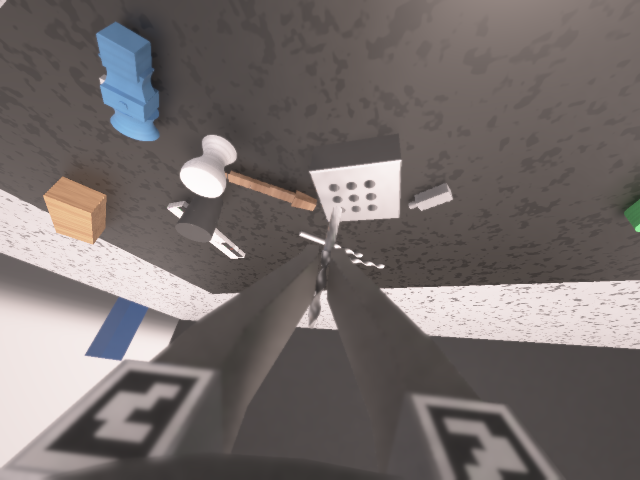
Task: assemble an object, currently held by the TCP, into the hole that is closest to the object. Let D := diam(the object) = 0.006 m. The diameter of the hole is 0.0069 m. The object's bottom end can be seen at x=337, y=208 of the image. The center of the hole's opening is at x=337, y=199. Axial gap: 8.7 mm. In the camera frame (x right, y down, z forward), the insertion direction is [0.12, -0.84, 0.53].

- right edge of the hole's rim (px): x=342, y=200
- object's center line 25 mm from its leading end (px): x=330, y=240
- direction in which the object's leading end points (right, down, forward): [0.21, -0.83, 0.52]
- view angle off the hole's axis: 48°
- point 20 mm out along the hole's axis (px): x=334, y=223
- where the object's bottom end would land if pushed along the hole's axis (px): x=338, y=198
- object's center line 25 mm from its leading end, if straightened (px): x=334, y=241
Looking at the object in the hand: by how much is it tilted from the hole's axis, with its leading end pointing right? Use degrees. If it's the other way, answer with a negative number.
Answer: 5
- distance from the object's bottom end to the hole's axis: 1.4 mm
